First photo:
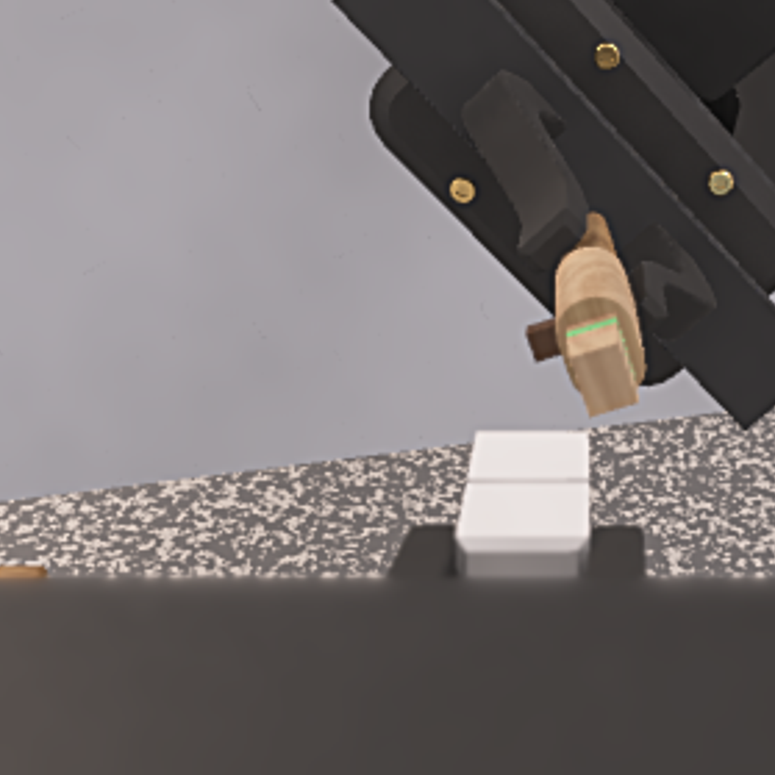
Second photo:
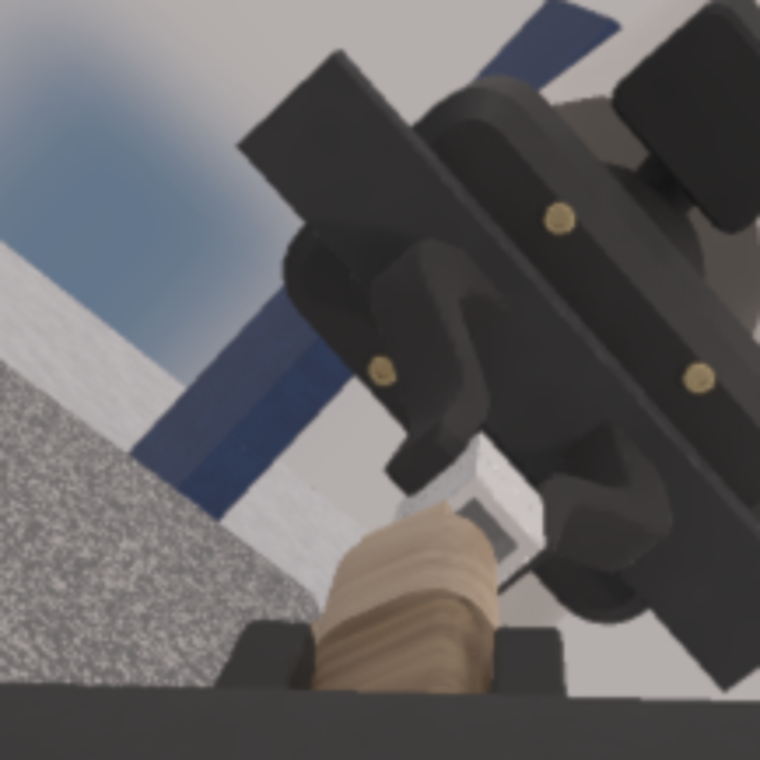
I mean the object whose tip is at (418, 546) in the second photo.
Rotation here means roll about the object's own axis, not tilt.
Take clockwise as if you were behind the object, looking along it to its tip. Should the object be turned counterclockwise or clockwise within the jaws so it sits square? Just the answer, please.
Clockwise

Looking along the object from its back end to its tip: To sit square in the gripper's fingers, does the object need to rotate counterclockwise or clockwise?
Clockwise

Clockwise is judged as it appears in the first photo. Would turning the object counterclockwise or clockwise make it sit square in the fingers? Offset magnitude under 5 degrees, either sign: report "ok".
Counterclockwise
